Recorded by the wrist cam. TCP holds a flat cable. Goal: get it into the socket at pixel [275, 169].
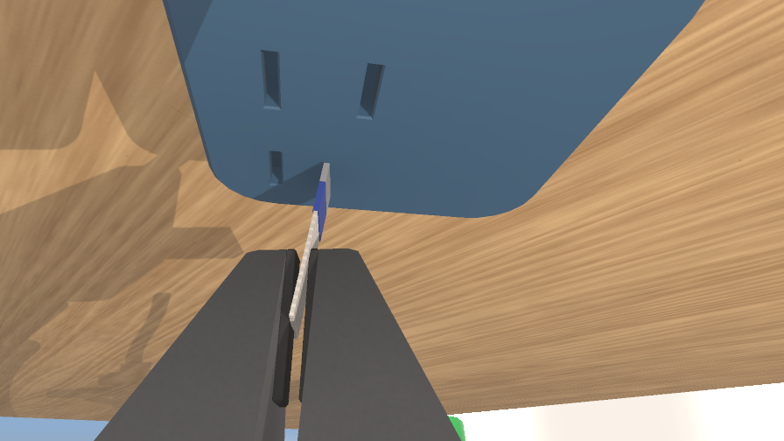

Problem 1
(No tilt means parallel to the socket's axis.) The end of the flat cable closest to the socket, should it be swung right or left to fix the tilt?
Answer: It should be swung left.
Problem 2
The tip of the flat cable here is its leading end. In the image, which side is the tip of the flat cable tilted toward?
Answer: Right
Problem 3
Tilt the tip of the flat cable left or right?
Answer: Left
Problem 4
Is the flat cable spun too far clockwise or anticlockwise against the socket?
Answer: anticlockwise
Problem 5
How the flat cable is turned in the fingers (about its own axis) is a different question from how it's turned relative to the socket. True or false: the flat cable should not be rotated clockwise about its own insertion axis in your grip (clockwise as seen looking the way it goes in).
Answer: True
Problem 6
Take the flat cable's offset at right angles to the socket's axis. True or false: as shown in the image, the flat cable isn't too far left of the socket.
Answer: True
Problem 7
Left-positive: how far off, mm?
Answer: -9.3 mm
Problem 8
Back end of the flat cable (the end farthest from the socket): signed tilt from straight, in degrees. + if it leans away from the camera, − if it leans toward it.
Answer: -5°
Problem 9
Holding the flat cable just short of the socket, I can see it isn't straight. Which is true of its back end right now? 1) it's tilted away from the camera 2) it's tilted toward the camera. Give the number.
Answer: 2
